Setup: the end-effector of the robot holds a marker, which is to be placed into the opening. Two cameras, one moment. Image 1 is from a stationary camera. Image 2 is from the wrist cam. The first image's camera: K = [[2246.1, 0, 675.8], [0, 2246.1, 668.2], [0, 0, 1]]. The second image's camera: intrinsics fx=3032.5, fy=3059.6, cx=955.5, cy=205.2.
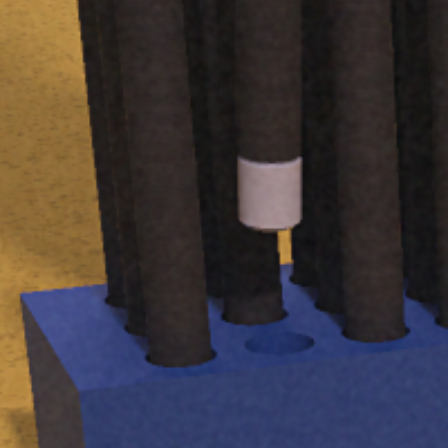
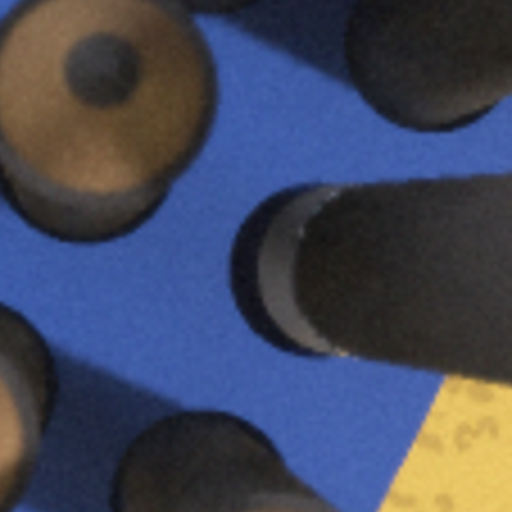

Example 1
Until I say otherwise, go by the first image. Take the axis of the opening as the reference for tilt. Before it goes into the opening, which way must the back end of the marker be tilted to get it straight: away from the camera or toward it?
The back end must be tilted 5° away from the camera.

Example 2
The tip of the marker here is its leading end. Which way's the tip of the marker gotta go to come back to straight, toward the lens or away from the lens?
Toward

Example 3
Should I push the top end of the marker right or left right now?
Left

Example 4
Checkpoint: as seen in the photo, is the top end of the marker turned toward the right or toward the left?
right
